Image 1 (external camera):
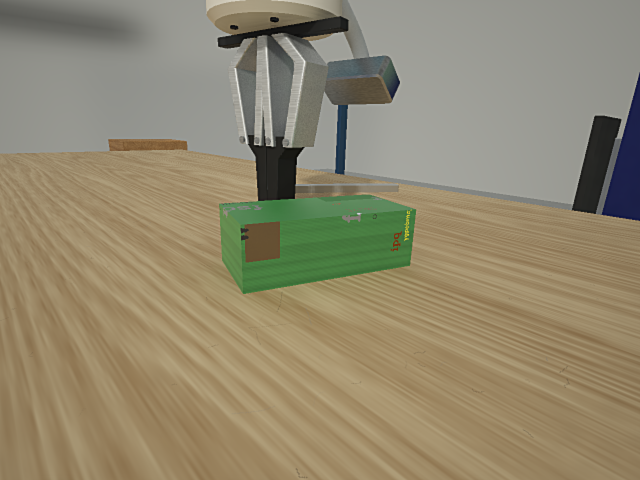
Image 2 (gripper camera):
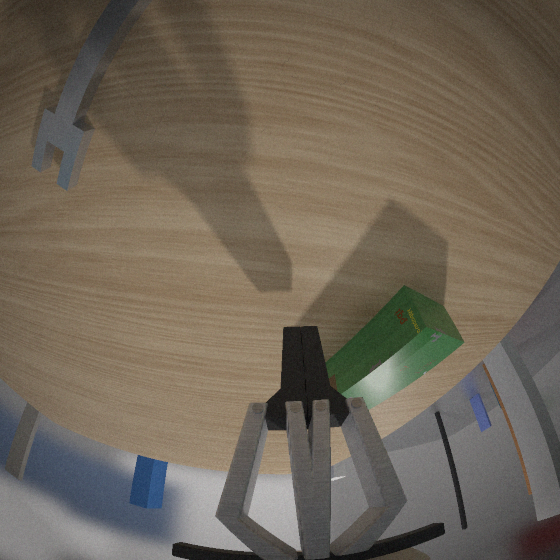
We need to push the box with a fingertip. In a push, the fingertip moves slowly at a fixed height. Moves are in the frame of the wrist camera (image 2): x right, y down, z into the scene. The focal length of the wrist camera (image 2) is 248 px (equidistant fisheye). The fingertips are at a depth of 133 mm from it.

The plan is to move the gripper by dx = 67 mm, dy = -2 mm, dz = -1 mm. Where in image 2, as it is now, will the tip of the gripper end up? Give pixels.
[410, 328]

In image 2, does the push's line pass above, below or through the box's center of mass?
Above it

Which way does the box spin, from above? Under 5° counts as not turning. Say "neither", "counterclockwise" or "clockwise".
clockwise

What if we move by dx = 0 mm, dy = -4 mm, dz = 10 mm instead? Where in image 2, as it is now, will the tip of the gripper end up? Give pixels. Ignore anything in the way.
[298, 326]

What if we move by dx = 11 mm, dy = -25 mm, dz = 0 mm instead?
[320, 291]

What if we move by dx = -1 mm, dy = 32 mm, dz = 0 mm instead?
[296, 390]

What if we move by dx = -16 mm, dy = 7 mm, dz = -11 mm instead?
[269, 355]
